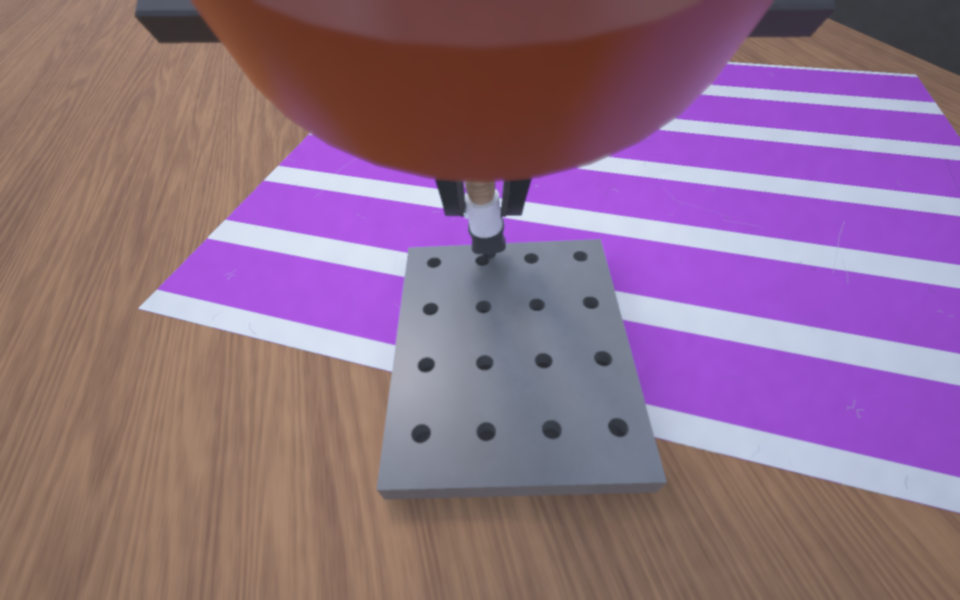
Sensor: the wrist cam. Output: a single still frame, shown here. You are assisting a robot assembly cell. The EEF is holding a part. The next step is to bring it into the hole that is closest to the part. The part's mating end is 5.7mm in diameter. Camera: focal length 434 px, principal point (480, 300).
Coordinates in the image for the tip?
(490, 255)
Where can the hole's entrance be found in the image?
(482, 260)
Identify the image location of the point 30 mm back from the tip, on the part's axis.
(481, 196)
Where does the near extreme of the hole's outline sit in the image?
(482, 265)
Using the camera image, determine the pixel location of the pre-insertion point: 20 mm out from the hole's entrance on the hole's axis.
(480, 221)
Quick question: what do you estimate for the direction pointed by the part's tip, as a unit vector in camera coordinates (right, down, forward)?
[0.11, 0.59, 0.80]
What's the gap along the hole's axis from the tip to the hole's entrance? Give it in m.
0.0010 m
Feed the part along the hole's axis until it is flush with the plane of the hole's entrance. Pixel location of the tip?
(490, 256)
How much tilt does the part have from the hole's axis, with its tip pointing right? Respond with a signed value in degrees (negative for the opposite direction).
+4
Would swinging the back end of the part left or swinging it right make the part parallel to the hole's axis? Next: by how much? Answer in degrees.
right, 4 degrees
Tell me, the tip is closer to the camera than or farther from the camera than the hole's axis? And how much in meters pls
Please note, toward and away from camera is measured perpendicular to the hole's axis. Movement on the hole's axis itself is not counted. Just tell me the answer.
farther, 0.0018 m
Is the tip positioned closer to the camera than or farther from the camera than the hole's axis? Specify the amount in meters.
farther, 0.0018 m
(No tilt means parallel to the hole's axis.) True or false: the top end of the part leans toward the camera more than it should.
True
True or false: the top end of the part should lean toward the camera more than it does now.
False
